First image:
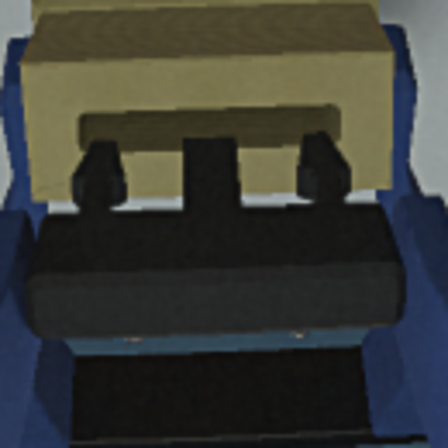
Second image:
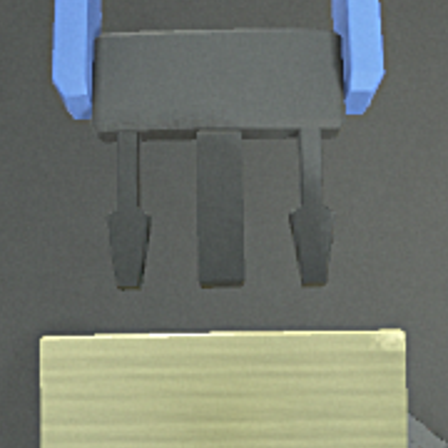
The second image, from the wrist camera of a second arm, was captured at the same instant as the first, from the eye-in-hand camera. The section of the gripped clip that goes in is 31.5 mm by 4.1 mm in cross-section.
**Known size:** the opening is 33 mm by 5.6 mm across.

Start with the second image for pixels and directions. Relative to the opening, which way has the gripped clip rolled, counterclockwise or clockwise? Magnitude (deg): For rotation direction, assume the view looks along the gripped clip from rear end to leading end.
0 degrees

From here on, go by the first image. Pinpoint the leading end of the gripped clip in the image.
(210, 151)

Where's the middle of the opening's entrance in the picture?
(209, 129)

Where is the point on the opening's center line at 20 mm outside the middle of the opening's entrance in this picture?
(211, 197)

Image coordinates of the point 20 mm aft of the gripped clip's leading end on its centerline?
(212, 226)

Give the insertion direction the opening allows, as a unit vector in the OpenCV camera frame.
[-0.05, -0.37, 0.93]

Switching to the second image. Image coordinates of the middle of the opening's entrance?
(222, 338)

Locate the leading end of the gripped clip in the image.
(221, 286)

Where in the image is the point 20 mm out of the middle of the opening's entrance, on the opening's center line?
(219, 194)

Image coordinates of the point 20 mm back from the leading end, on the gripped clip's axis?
(219, 145)

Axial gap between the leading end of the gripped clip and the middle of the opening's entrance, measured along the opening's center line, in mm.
7.1 mm

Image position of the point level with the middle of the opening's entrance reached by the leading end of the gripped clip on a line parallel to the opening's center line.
(222, 338)

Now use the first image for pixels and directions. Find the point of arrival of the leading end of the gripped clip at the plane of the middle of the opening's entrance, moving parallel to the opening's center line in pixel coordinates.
(209, 129)

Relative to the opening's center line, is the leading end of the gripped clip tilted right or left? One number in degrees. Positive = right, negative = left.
0
